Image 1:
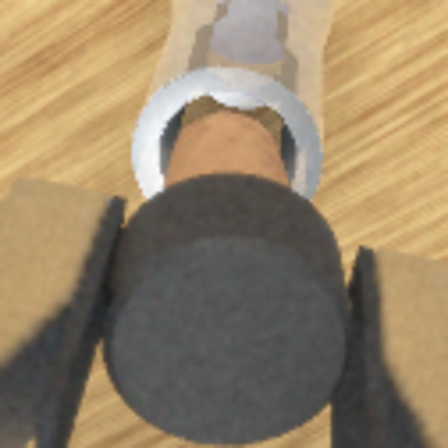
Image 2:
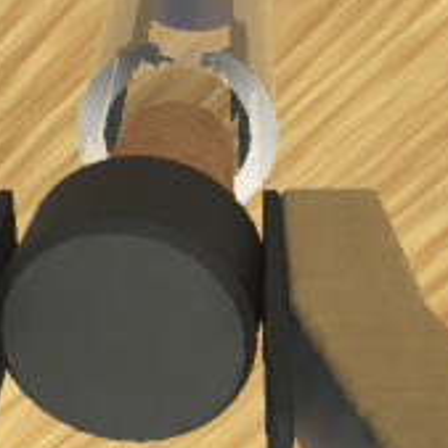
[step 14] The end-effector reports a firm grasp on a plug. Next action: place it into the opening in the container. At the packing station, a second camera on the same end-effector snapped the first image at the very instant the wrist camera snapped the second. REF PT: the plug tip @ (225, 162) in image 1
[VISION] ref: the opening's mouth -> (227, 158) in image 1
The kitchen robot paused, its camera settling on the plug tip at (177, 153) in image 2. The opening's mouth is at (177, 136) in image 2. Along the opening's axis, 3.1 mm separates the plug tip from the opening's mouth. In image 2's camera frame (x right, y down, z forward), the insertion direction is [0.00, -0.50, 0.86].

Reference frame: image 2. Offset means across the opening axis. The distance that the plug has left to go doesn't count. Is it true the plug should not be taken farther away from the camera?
Yes

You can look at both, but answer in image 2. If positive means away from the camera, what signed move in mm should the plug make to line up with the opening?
-1 mm

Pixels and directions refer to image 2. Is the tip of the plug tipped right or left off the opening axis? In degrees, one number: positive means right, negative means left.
+5
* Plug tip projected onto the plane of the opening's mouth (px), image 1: (227, 152)
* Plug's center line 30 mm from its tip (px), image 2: (139, 285)
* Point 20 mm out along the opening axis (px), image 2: (169, 217)

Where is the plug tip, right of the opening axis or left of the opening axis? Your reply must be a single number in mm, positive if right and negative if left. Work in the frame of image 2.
0

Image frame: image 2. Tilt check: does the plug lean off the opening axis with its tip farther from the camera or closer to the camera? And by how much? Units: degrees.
0°

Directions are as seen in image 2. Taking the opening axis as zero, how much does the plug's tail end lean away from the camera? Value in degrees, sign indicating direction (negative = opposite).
0
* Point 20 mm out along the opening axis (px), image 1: (214, 233)
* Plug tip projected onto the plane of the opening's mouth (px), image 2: (178, 142)
